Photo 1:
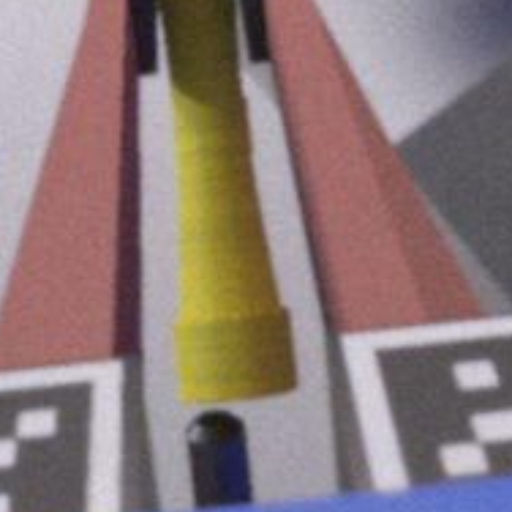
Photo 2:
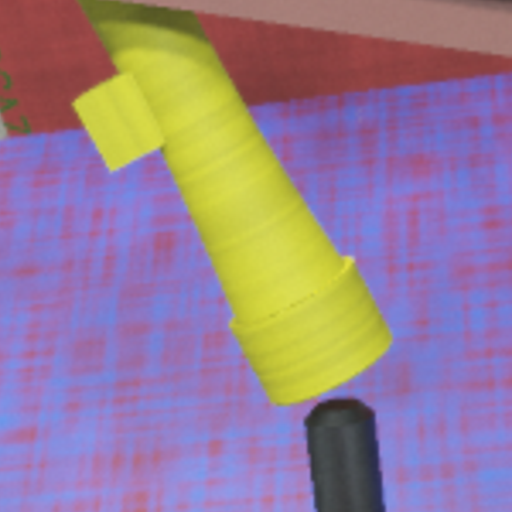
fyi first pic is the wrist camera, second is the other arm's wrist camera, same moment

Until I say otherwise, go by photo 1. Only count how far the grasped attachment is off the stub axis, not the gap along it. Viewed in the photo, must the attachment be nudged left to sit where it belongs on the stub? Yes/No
Yes
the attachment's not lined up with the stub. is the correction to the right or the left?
to the left
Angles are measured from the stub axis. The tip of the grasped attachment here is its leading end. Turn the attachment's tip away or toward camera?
away
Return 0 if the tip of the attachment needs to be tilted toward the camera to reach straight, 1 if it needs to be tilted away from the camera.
1
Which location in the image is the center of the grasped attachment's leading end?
(239, 394)
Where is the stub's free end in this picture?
(214, 418)
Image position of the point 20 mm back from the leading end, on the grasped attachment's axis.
(218, 199)
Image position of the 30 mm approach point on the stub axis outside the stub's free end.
(181, 140)
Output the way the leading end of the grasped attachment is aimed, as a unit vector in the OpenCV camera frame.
[0.10, 0.97, -0.24]
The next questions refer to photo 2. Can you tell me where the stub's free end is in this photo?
(338, 404)
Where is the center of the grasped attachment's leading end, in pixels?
(332, 371)
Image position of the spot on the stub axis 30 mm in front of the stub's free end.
(297, 57)
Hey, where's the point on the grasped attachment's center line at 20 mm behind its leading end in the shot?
(226, 172)
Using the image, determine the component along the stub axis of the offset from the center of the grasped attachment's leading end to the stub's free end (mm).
2.3
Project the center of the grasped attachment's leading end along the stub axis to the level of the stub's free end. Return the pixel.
(335, 395)
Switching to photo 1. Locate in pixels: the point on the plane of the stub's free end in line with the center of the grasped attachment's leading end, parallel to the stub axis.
(242, 415)
